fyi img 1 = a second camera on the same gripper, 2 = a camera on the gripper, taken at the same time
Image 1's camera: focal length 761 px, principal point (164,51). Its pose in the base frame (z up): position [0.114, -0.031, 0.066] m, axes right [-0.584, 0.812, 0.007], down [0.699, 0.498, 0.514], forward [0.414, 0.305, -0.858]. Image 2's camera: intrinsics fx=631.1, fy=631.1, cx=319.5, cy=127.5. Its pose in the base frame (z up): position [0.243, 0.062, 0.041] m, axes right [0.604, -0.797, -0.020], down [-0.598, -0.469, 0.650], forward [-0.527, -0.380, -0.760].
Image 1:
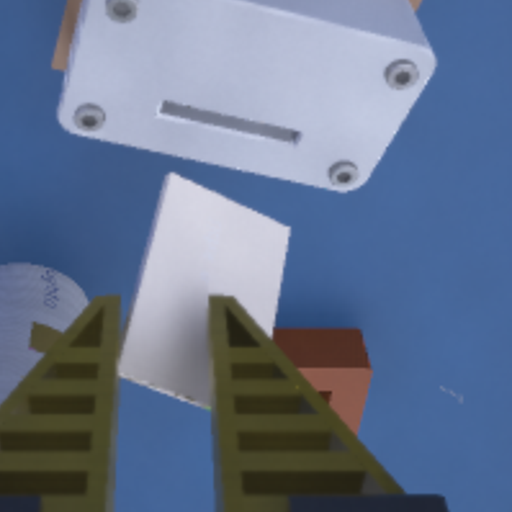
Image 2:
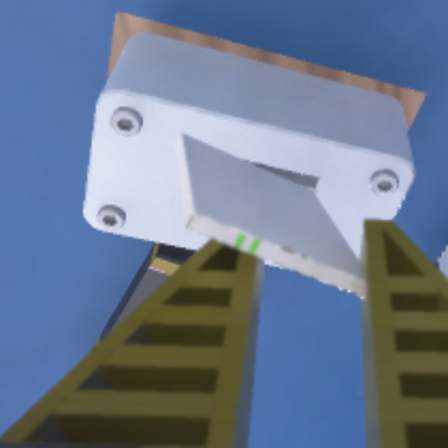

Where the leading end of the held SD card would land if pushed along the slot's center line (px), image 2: (251,132)
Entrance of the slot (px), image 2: (252,170)
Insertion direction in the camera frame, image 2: [0.00, -0.59, 0.81]
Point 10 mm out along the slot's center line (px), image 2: (247,208)

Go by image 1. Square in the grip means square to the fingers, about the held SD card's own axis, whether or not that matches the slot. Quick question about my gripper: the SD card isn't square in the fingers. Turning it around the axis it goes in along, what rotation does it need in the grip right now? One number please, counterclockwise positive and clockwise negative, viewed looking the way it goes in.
28°

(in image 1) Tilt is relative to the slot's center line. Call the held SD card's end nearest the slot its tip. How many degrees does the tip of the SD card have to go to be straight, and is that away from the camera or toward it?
19°, away from the camera

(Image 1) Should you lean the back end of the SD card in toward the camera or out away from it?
toward
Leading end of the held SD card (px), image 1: (229,201)
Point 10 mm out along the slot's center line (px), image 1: (233,165)
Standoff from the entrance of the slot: 10 mm
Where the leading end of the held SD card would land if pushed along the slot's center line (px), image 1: (226,160)
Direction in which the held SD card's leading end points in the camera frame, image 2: [-0.25, -0.26, 0.93]
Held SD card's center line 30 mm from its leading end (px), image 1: (188,385)
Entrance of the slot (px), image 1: (229,124)
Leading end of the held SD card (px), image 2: (246,168)
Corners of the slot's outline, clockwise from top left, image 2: (186,148), (319,179), (315,190), (183,160)

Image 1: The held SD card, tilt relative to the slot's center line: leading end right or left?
Right

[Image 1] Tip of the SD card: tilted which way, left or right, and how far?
16° to the right

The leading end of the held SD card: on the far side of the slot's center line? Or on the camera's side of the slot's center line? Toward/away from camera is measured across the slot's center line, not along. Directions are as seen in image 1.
Far side

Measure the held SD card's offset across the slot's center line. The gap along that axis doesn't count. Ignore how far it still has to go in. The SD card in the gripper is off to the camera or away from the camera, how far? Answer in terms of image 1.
Away from the camera, 9 mm.

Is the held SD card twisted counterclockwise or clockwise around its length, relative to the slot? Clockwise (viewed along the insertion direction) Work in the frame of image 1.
Clockwise

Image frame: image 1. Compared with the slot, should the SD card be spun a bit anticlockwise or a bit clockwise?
anticlockwise
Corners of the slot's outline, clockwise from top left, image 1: (163,102), (299,133), (293,145), (158,115)
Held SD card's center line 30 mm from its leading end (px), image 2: (282,250)

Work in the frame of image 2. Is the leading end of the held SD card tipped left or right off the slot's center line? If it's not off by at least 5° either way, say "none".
Left

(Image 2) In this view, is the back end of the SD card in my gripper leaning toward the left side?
No
